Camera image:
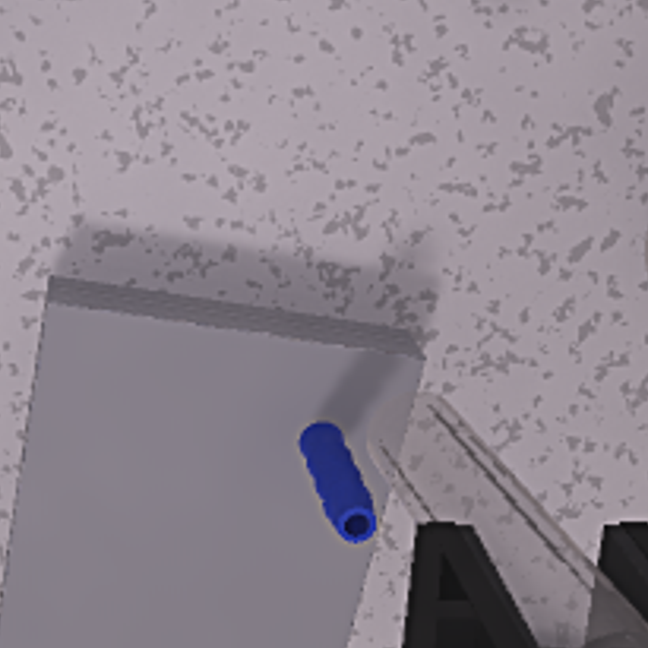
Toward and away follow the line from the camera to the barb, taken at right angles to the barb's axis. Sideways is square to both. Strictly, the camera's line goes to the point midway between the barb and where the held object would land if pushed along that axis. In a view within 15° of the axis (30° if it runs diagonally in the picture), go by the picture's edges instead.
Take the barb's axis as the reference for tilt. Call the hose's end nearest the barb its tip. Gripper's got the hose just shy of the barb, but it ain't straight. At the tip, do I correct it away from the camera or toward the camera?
Away

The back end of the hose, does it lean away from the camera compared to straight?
Yes

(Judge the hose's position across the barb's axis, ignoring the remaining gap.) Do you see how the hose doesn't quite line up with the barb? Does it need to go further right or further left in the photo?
It needs to go further left.

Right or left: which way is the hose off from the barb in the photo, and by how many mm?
Right, 10.3 mm

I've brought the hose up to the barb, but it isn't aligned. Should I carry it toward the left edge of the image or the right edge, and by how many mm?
The left edge, 10.3 mm

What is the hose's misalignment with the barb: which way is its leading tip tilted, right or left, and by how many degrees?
Left, 4 degrees

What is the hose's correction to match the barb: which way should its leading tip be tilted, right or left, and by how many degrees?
Right, 4 degrees

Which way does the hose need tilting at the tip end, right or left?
Right

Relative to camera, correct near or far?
Far

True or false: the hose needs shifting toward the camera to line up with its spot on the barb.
False

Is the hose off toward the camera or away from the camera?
toward the camera
